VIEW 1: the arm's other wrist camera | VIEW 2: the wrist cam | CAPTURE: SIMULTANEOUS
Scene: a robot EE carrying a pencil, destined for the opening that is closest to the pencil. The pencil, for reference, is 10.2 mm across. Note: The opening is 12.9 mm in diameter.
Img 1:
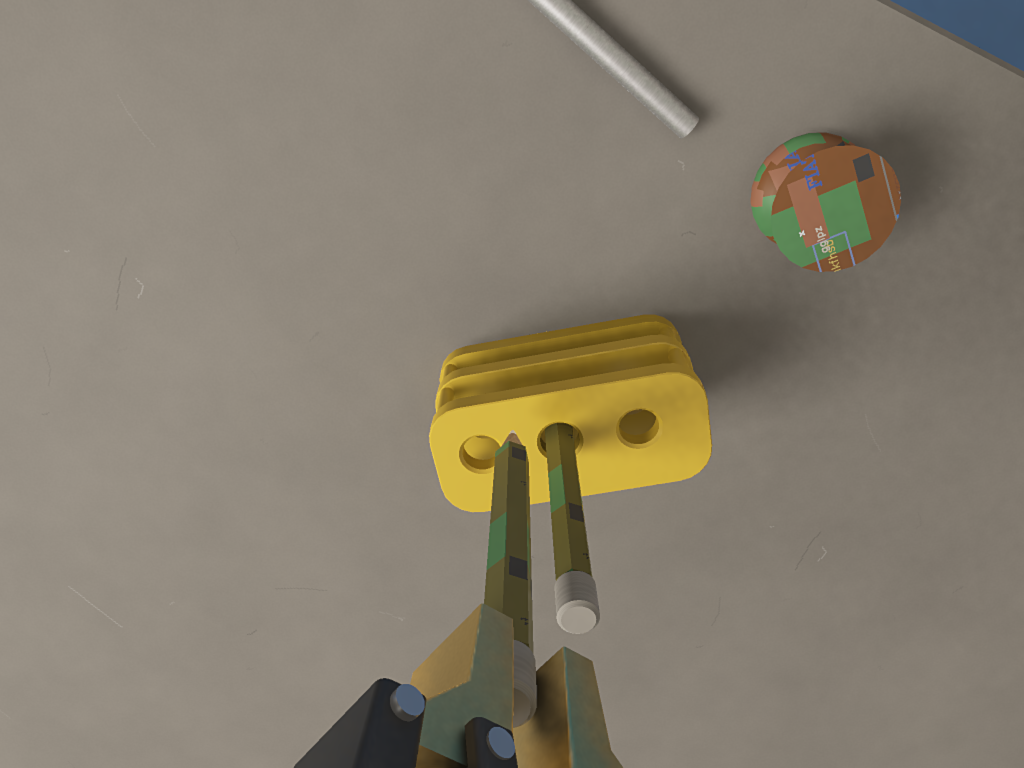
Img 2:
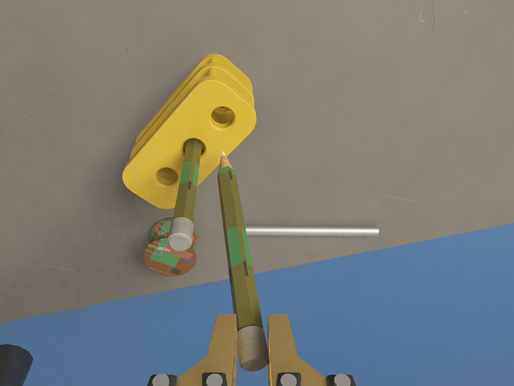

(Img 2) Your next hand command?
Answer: Tilt the pencil's tail end 6° to the left and 6° nearer to the camera, pivoting on its leading end. Shift the pencil 0.0167 m nearer to the camera. Then slide it straight in.
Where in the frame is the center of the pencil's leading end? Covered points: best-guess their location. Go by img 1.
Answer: (512, 431)
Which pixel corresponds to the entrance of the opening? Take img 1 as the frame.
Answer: (482, 454)
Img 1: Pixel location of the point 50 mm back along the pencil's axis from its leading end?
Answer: (511, 503)
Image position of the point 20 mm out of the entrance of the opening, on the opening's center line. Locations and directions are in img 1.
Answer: (479, 488)
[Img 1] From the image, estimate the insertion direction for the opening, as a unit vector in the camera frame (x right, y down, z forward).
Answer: [0.01, -0.43, 0.90]
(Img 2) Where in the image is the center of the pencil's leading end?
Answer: (222, 152)
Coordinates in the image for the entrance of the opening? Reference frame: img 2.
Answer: (222, 118)
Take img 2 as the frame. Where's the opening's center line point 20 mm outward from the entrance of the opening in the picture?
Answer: (221, 134)
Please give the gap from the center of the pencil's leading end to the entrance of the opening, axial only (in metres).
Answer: 0.0084 m
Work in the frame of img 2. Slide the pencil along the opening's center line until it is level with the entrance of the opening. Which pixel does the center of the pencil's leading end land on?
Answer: (223, 145)
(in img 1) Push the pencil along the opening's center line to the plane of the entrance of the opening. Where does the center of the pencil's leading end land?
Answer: (512, 418)
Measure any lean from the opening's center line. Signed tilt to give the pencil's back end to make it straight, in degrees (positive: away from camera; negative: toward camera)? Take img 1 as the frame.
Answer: +8°
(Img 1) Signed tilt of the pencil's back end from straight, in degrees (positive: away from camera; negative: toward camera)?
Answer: -8°
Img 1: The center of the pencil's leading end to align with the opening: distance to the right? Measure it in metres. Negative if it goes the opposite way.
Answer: -0.0096
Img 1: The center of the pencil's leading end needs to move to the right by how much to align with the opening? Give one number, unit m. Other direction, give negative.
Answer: -0.0096
